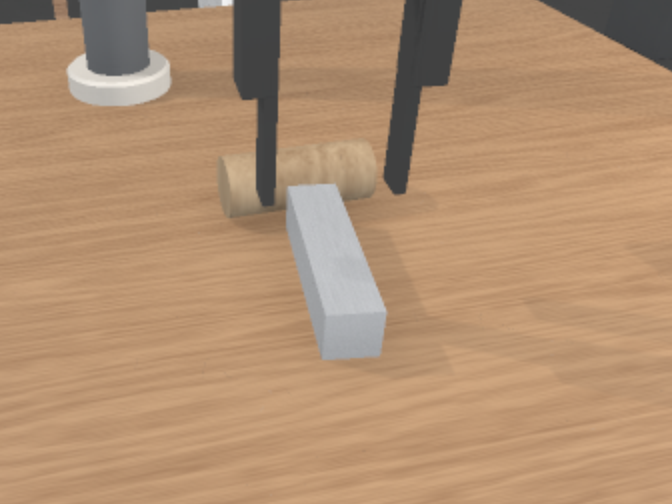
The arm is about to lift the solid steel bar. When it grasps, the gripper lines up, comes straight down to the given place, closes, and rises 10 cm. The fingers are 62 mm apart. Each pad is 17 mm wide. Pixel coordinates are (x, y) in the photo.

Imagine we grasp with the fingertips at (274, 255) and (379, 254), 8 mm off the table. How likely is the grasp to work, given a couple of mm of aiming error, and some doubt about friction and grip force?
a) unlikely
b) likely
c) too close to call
b
